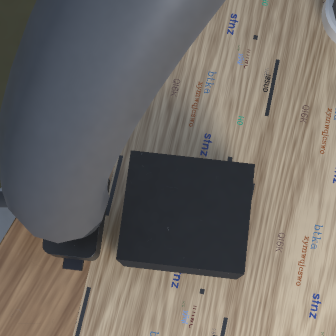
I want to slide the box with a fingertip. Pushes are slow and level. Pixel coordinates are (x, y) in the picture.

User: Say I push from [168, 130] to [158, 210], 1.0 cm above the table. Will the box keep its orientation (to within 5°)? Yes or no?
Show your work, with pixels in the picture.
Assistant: In the picture, it goes mostly down.
The center of mass is at [186, 217]. Projected to the push's height, it's at [185, 222].
The push's line passes left of the center of mass.
Pushing down, left of the center of mass, turns it counterclockwise.
Answer: No
